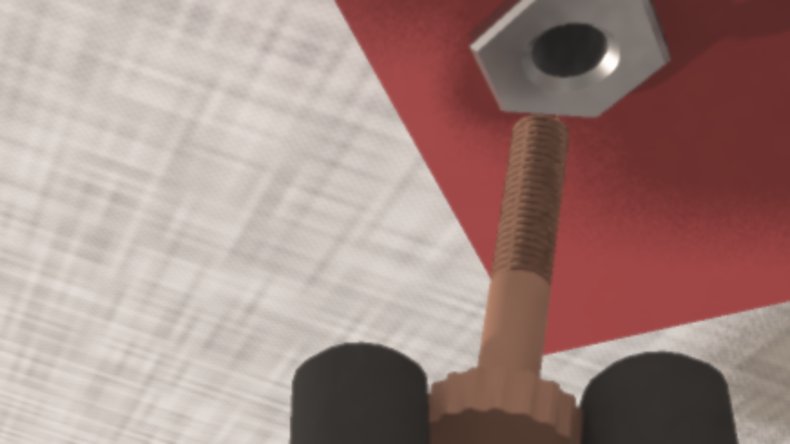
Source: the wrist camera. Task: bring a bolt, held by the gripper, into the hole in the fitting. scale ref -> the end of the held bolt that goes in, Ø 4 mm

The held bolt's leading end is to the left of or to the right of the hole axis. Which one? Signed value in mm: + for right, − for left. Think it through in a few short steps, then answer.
Leading end at [540, 132], hole at [570, 57]
Gap along the axis ≈ 3.2 mm
Pushed straight in, it lands at [537, 100]
Its miss has a component of 37.9 px left
Scale that way ≈ 14.93 px/mm
Offset = 37.9 / 14.93 = 2.5 mm
Answer: -2.5
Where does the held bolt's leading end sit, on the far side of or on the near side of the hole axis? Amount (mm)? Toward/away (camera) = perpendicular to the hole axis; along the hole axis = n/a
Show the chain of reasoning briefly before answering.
Leading end at [540, 132], hole at [570, 57]
Gap along the axis ≈ 3.2 mm
Pushed straight in, it lands at [537, 100]
Its miss has a component of 37.0 px to the far side
Scale that way ≈ 10.13 px/mm
Offset = 37.0 / 10.13 = 3.7 mm
Answer: far side, 3.7 mm
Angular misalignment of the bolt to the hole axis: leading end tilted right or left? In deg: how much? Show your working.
Leading end at [540, 132]
20 mm back along its center line: [510, 361]
If it were straight, that would be at [565, 364]
The difference has a component of 55.0 px left
At about 16.58 px/mm, that's 55.0 / 16.58 = 3.3 mm
Its tail end leans asin(3.3 / 20) = 9° that way, so its leading end points right
Answer: right, 9°
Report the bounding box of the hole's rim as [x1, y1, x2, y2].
[532, 29, 609, 84]
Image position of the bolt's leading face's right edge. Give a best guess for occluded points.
[570, 131]
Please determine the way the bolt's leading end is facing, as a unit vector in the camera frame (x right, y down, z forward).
[0.26, -0.79, 0.56]
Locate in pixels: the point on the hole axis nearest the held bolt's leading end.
[574, 90]
